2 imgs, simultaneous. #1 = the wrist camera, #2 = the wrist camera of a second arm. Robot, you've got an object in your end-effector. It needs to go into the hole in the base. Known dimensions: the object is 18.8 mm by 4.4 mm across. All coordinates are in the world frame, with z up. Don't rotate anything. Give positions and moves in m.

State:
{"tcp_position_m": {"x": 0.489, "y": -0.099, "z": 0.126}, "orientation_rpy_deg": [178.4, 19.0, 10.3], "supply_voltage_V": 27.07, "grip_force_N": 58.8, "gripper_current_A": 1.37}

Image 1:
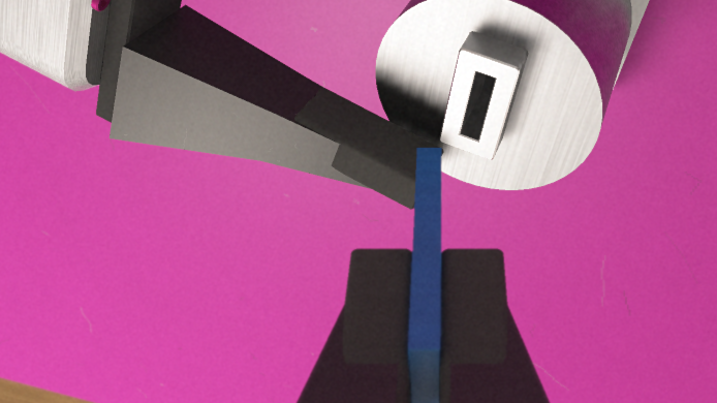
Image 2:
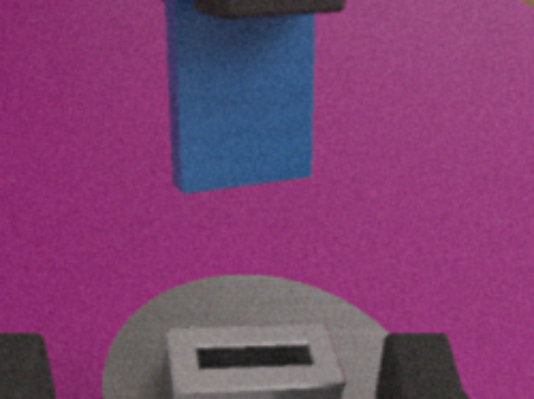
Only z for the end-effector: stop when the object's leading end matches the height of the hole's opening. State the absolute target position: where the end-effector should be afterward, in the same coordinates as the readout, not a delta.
{"x": 0.489, "y": -0.099, "z": 0.091}
